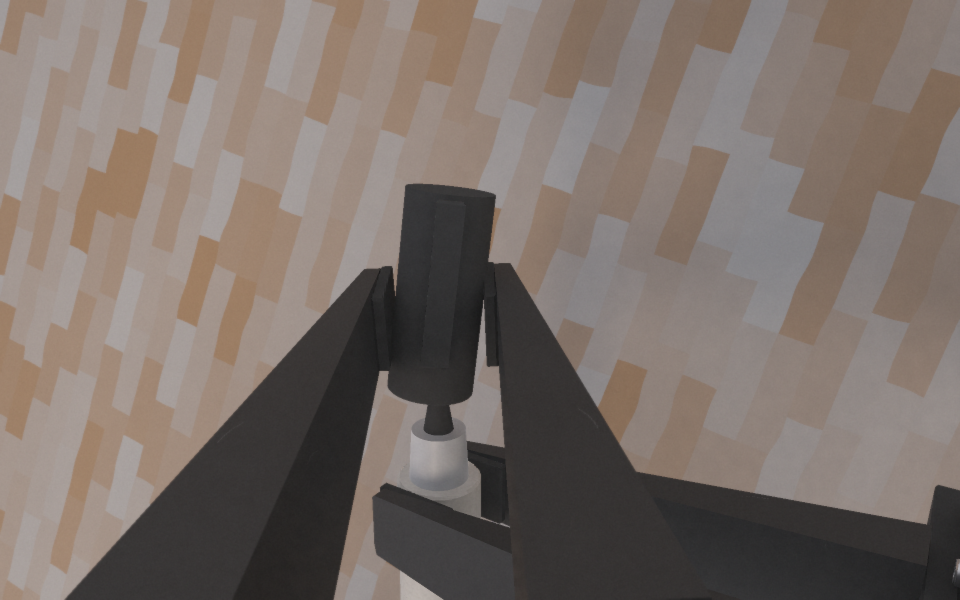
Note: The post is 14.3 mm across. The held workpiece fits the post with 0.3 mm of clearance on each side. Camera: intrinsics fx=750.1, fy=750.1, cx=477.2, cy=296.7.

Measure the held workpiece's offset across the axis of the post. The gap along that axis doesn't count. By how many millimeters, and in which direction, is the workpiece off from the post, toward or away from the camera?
10.8 mm toward the camera
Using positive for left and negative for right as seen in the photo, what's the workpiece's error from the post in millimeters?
+1.8 mm
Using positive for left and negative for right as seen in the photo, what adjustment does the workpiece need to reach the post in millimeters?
-1.8 mm
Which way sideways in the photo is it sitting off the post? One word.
left
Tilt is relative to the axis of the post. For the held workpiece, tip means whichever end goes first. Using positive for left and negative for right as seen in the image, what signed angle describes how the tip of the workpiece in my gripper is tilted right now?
6°
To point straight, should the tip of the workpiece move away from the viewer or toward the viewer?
away
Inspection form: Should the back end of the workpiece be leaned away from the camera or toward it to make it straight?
The back end should be leaned 4° toward the camera.
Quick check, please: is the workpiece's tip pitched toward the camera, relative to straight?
Yes
